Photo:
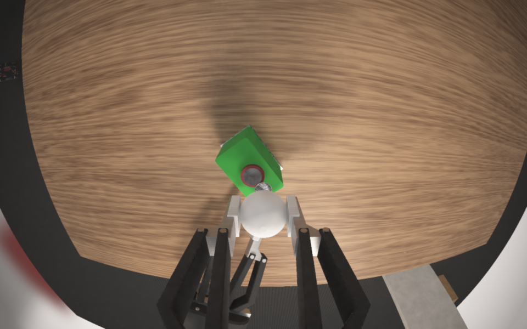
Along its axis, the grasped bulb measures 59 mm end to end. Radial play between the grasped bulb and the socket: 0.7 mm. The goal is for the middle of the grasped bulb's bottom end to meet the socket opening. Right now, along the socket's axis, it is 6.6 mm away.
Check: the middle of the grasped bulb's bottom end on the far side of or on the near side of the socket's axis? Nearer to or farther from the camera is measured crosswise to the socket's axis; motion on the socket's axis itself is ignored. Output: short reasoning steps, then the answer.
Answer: Leading end at (263, 189), socket at (252, 176)
Gap along the axis ≈ 6.6 mm
Pushed straight in, it lands at (263, 186)
Its miss has a component of 8.8 px to the far side
Scale that way ≈ 0.89 px/mm
Offset = 8.8 / 0.89 = 9.9 mm
Answer: Far side
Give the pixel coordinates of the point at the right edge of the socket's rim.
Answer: (261, 177)
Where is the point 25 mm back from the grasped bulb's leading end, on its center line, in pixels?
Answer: (263, 204)
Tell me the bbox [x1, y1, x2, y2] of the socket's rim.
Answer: [243, 168, 261, 185]
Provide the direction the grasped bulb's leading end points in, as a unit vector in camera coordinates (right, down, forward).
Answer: [0.00, -0.40, 0.91]
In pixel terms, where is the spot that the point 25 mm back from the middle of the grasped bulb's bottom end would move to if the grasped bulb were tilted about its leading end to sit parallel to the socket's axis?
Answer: (263, 204)
